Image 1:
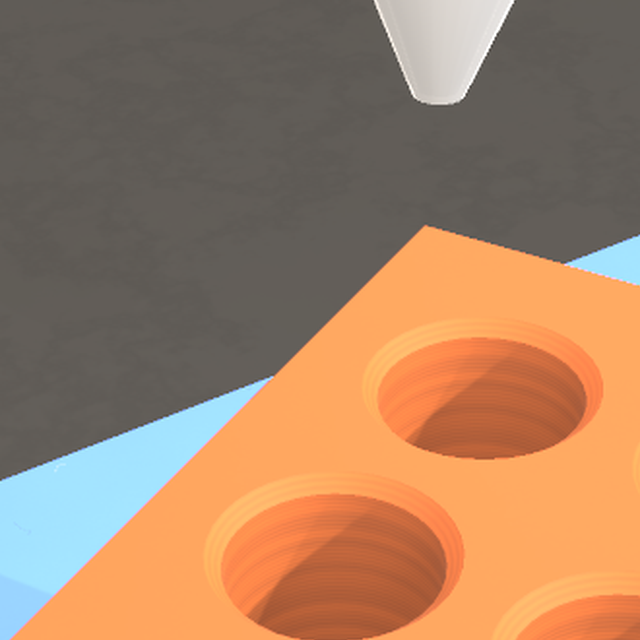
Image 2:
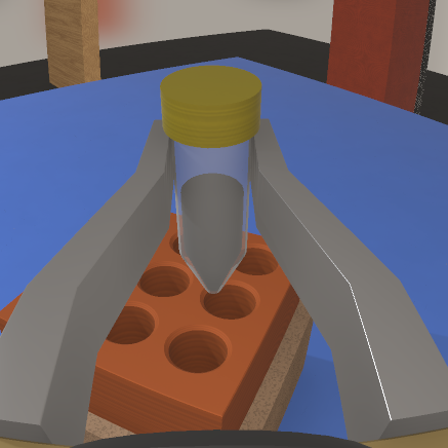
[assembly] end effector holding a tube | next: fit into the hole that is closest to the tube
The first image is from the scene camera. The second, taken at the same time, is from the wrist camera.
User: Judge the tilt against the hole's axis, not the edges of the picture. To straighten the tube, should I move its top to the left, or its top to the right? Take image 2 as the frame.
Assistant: Top to the right

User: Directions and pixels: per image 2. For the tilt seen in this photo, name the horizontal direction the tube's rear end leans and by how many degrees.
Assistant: Left, 1.8°

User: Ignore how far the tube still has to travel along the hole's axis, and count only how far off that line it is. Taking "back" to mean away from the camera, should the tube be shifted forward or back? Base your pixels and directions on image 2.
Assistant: back

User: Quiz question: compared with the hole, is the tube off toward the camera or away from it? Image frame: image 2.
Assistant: Toward it

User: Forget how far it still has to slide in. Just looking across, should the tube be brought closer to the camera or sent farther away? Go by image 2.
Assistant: farther away

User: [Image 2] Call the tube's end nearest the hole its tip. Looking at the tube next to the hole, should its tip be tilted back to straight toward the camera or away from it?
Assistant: Its tip should be tilted back toward the camera.

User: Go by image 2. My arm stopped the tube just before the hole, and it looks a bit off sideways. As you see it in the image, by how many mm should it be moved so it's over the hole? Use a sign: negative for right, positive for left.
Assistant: +6.0 mm

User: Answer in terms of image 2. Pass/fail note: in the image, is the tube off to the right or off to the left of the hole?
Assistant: Off to the right

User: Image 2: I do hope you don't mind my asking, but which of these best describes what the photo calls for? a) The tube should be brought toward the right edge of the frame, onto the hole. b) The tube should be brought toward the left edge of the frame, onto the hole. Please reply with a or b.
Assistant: b
